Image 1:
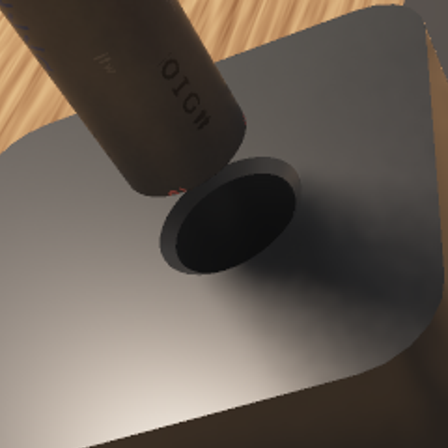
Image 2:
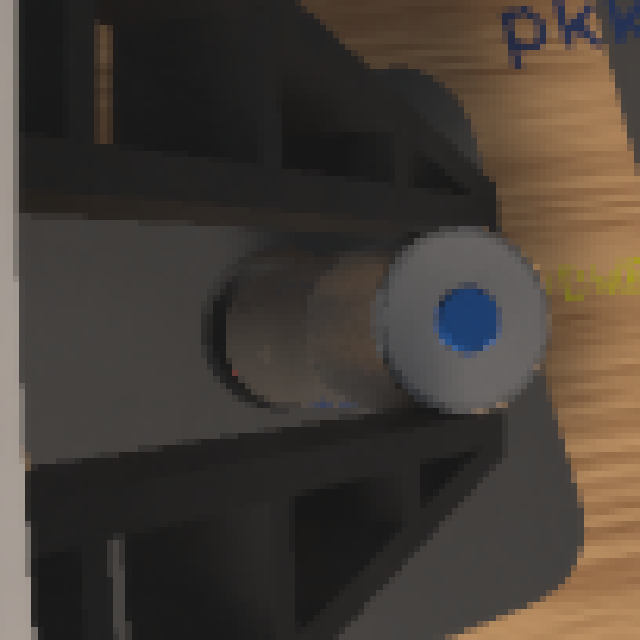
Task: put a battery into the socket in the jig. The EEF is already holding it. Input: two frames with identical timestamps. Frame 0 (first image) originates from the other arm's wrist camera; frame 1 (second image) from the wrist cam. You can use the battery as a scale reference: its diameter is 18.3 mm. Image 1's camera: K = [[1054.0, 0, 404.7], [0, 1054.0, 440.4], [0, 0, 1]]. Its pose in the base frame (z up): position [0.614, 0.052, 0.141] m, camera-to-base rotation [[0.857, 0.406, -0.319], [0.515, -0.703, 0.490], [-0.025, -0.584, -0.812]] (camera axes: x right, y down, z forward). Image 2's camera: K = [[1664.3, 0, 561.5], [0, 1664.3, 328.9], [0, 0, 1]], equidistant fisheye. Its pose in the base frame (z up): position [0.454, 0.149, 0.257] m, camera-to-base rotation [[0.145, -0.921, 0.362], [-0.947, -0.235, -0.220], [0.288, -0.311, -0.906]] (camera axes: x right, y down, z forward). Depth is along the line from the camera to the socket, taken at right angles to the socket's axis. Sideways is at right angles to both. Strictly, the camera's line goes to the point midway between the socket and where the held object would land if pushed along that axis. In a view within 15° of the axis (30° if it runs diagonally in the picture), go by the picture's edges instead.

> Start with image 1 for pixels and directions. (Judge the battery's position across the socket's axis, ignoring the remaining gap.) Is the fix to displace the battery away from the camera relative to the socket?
No
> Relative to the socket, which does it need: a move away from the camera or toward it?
toward
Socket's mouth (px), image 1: (229, 213)
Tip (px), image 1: (186, 149)
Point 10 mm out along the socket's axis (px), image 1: (193, 162)
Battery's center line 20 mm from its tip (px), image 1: (105, 26)
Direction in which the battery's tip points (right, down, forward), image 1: [0.33, 0.53, 0.78]
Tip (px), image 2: (290, 336)
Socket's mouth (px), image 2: (280, 328)
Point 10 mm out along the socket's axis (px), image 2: (298, 328)
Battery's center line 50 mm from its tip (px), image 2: (414, 324)
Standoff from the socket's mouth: 11 mm
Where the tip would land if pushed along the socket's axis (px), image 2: (270, 336)
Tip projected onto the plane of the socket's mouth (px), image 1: (226, 207)
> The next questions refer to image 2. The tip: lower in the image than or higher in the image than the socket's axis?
Lower
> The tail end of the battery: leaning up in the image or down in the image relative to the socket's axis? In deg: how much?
Up, 1.8 degrees
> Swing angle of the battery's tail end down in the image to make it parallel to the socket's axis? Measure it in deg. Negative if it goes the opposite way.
1.8
